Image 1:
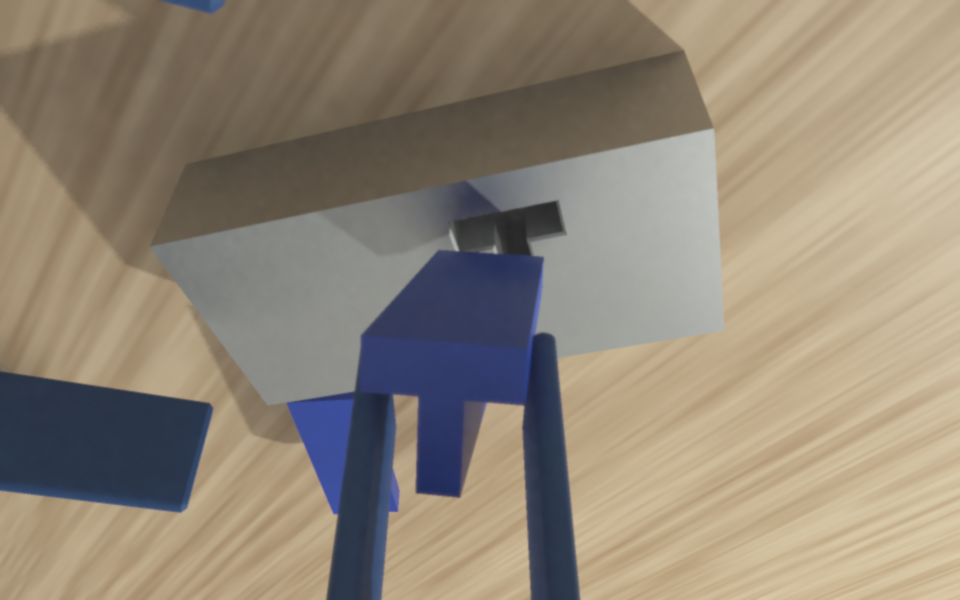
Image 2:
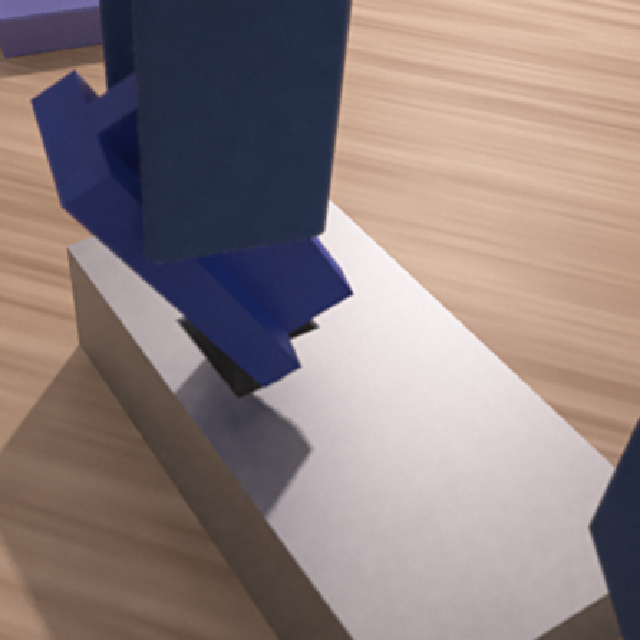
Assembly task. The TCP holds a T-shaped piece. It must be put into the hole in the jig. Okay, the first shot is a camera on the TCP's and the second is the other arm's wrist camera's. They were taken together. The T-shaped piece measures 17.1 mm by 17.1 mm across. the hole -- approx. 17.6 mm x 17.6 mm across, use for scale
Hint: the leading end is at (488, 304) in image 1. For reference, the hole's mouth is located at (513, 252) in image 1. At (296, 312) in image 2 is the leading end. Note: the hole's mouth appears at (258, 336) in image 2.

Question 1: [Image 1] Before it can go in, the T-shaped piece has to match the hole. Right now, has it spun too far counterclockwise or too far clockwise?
clockwise

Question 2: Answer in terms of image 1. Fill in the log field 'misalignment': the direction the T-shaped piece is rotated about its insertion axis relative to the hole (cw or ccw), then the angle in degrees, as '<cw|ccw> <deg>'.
cw 15.2

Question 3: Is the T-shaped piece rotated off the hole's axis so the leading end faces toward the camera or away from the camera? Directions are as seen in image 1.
Away

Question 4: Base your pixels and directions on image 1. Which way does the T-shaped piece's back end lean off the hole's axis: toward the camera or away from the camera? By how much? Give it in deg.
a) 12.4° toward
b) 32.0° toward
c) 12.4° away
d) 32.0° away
b

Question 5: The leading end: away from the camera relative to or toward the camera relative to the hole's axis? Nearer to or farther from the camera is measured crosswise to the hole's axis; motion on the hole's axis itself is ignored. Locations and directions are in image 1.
Away

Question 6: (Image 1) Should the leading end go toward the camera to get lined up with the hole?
Yes
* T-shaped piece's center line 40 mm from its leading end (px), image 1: (452, 391)
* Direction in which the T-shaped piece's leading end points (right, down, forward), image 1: [0.12, -0.23, 0.97]
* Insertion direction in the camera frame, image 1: [0.00, -0.71, 0.70]
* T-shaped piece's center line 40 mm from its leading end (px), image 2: (152, 153)
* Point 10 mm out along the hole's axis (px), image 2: (261, 286)
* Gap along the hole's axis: 8 mm
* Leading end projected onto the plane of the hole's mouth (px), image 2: (292, 350)
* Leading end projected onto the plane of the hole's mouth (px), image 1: (487, 270)
